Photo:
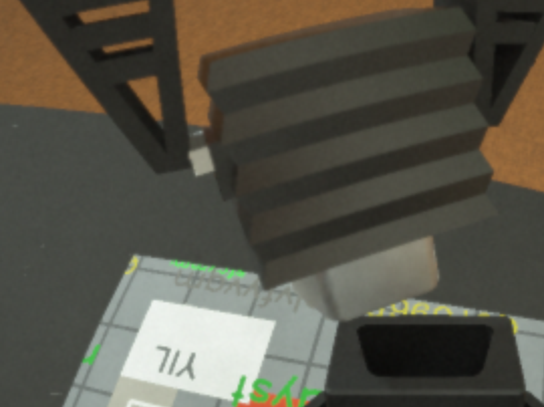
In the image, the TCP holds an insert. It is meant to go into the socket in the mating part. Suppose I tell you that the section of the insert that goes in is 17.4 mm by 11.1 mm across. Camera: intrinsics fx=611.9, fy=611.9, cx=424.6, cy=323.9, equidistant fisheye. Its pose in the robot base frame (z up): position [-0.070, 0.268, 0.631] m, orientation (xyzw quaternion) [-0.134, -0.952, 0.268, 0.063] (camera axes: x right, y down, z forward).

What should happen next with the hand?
Tilt the insert's back end 9° right, pivoting on its tip. Roll it 23° clockwise, as seen from its back end. Shift the insert 6.0 mm right and 0.8 mm to the near side. Then push it straight in.
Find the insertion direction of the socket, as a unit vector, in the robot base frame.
[0.08, 0.42, -0.90]
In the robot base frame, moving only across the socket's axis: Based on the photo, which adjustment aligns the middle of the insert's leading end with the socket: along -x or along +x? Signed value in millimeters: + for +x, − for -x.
-5.6
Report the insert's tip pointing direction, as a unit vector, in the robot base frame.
[-0.06, 0.47, -0.88]
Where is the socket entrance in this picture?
[425, 349]
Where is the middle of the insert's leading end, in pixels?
[373, 287]
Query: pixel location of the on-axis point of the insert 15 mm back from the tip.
[346, 165]
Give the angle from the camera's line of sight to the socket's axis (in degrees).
55
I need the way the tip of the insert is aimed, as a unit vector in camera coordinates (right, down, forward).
[0.15, 0.83, 0.53]
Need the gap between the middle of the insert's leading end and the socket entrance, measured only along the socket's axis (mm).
8.4
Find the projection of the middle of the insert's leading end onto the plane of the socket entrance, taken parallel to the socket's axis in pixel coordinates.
[376, 346]
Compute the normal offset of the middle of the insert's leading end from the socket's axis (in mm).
6.0
